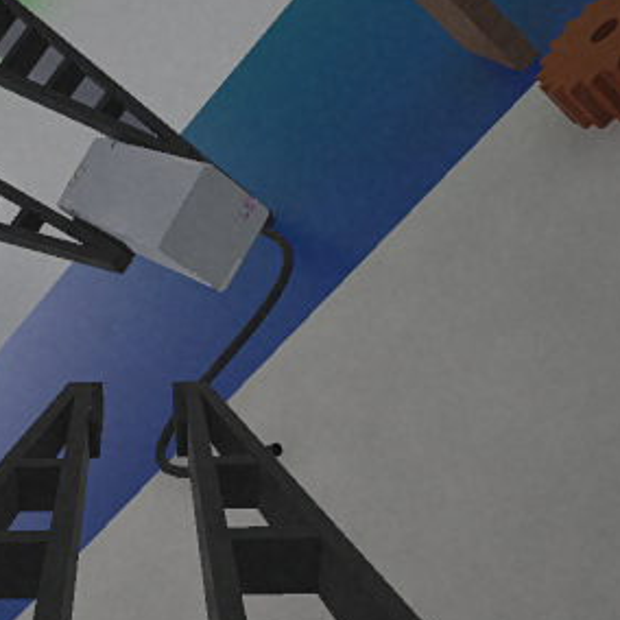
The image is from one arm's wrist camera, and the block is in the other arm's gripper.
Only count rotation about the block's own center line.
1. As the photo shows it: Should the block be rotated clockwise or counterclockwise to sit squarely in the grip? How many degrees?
clockwise, 6 degrees
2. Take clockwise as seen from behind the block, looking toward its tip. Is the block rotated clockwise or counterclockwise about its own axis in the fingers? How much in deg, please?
clockwise, 6 degrees
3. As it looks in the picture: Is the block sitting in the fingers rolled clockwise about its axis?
no
